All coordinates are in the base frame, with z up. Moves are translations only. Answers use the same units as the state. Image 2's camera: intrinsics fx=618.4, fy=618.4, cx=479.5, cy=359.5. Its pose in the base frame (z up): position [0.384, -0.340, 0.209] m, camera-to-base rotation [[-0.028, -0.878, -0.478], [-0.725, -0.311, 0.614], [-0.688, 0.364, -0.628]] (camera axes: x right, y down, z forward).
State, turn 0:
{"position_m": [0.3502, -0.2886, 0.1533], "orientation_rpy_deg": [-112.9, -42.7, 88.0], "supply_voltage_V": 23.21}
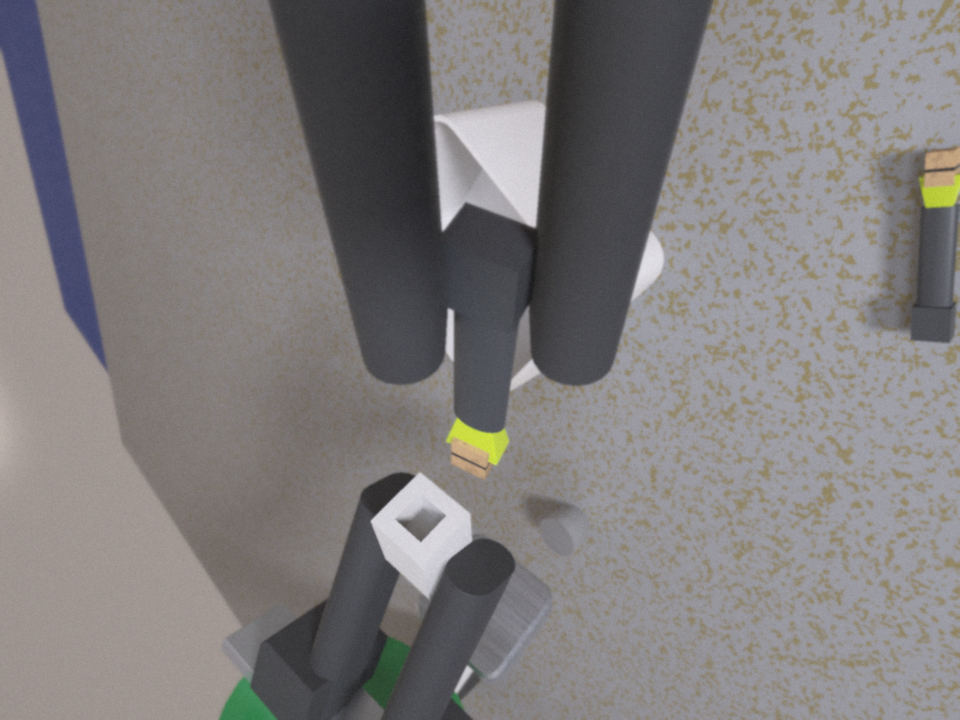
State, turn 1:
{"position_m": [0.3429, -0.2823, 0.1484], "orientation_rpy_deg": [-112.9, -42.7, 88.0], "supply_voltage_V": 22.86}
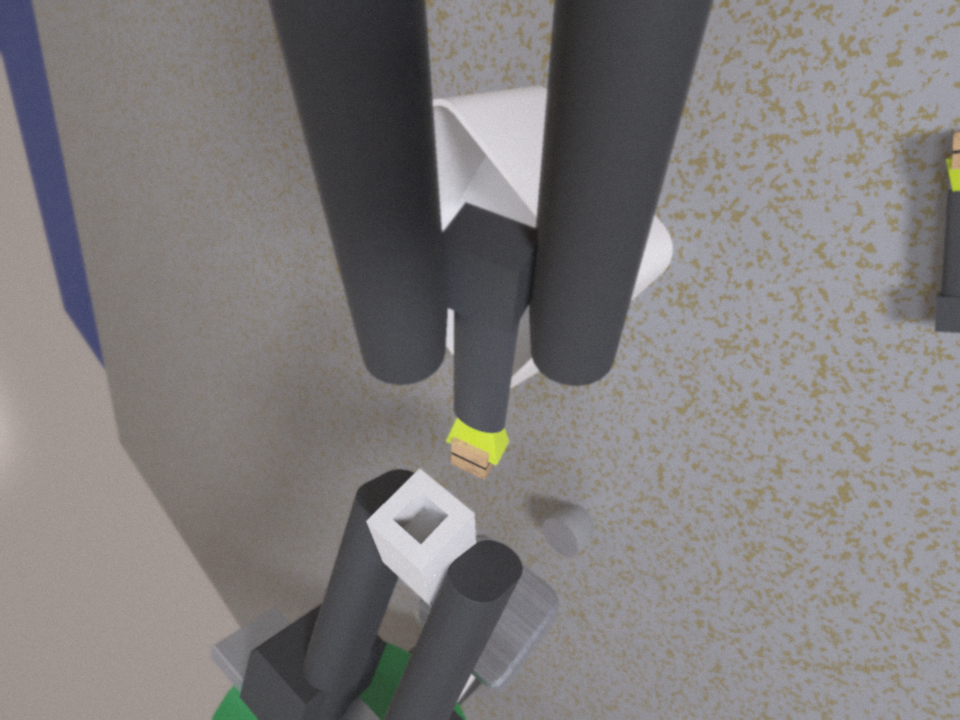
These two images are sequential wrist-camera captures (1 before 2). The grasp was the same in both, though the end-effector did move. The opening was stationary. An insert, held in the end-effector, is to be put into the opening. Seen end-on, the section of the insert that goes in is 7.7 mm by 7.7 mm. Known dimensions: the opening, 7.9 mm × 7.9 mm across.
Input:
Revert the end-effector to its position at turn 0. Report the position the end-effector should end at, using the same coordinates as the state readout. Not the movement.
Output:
[0.3502, -0.2886, 0.1533]
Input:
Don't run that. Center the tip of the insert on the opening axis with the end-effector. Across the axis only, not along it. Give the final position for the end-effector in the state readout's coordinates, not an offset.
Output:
[0.3377, -0.2821, 0.1646]
